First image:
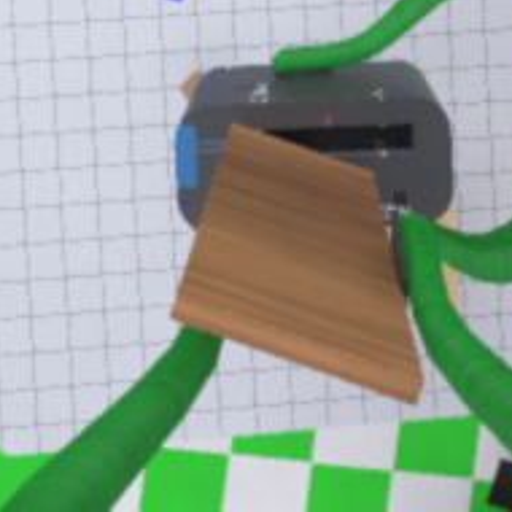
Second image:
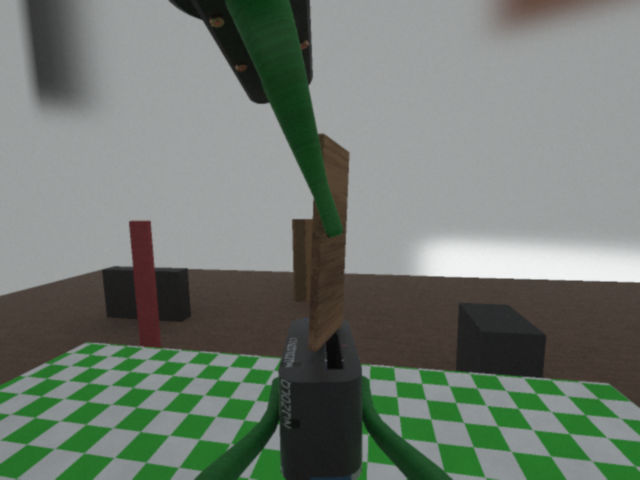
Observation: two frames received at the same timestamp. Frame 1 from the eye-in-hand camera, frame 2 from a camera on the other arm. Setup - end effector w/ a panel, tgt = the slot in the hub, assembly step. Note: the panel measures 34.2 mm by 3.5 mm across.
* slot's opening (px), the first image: (334, 141)
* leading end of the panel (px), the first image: (299, 154)
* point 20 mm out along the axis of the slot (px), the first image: (338, 173)
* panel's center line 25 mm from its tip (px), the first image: (299, 192)
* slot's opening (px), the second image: (332, 346)
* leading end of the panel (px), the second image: (327, 336)
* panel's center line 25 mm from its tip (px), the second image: (329, 280)
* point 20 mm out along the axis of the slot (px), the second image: (332, 300)
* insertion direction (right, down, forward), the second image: [0.01, 1.00, 0.08]
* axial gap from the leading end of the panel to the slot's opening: 1.4 mm
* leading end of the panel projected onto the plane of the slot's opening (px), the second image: (327, 339)
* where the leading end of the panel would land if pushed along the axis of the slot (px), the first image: (299, 151)
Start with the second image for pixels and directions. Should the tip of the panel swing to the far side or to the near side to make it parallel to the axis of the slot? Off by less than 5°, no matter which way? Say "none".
none
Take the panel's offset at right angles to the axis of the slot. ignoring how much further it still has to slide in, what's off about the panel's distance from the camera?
it's too far
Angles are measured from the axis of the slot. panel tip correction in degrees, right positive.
3
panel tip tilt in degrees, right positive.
-3
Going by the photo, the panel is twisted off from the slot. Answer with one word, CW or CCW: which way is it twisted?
CW
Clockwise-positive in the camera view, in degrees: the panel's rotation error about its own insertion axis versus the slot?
22°
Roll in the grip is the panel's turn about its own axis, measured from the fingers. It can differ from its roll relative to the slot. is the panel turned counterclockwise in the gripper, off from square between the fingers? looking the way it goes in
no
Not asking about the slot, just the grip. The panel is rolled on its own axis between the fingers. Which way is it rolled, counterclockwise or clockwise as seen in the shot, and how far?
Clockwise, 22°
